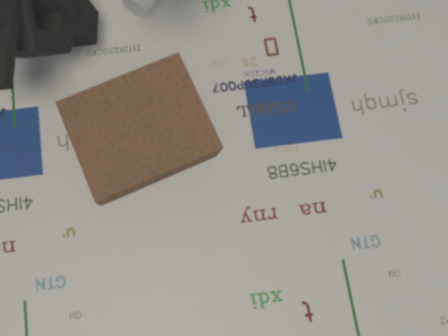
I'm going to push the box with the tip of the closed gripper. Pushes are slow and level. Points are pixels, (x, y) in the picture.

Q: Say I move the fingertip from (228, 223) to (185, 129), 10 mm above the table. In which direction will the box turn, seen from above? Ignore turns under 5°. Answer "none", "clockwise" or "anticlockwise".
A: anticlockwise
